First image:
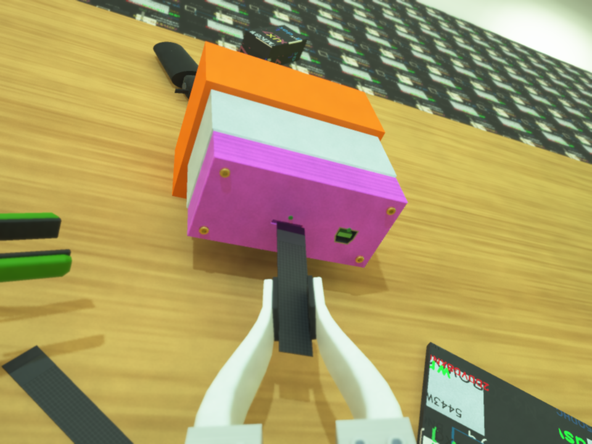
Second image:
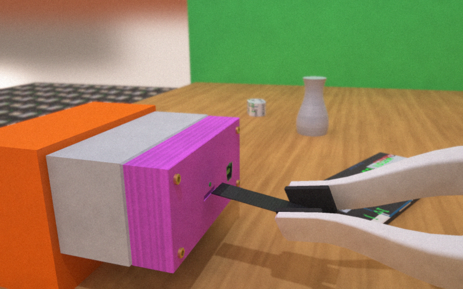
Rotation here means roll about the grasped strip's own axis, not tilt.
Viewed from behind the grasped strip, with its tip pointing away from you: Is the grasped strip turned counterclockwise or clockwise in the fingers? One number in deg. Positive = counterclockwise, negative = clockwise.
-23
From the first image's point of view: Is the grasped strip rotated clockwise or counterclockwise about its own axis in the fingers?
clockwise
